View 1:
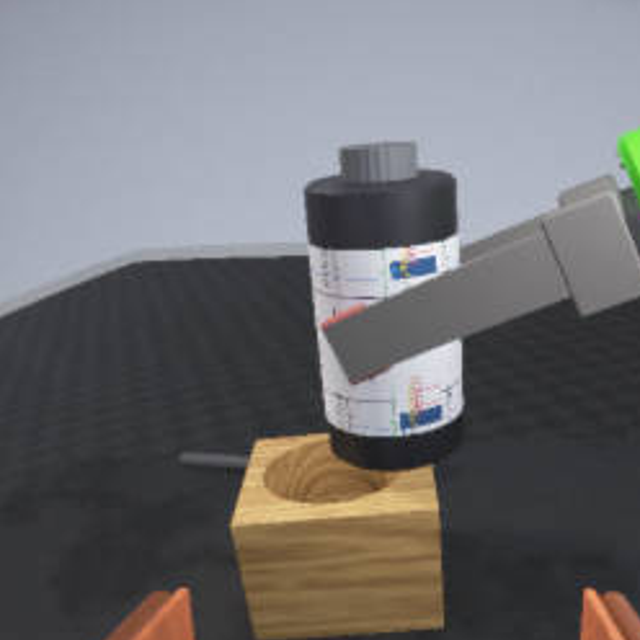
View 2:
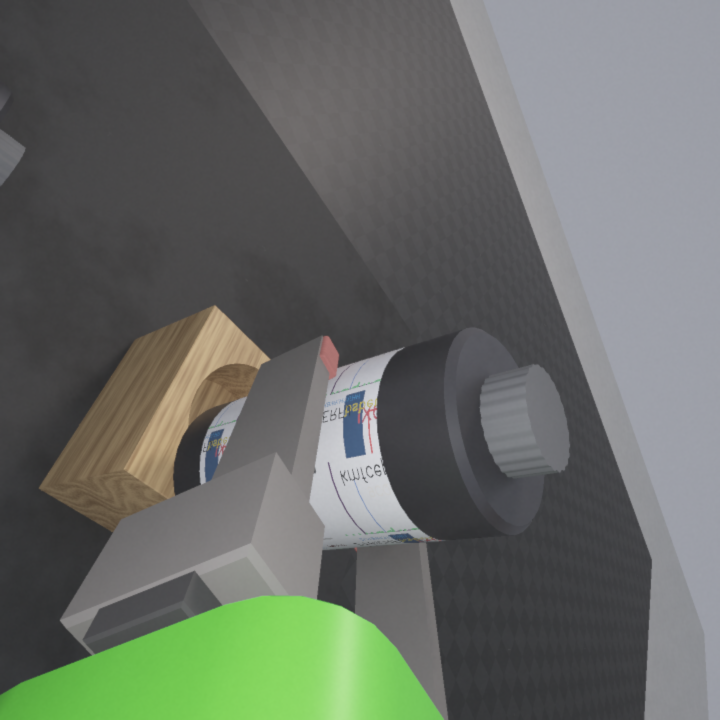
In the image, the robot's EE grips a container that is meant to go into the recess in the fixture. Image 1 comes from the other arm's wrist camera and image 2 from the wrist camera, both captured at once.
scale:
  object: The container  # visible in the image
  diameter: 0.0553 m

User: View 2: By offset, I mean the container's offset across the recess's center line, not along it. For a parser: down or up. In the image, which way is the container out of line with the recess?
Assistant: down
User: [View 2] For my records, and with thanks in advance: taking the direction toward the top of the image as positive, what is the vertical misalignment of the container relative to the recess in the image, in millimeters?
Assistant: -16 mm
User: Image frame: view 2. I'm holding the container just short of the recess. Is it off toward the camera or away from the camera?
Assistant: It's off toward the camera.
